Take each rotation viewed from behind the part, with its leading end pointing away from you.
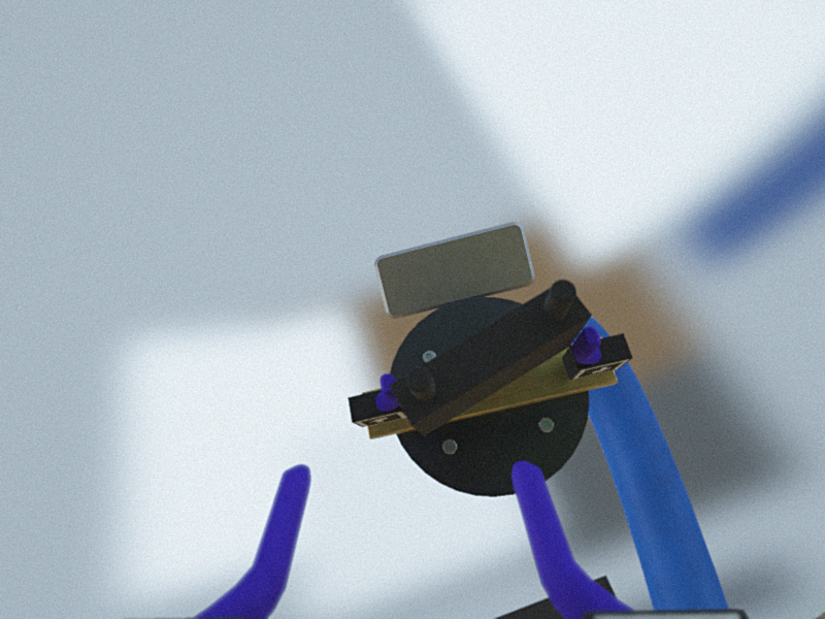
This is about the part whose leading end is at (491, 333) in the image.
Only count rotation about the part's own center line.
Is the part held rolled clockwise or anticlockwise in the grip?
clockwise
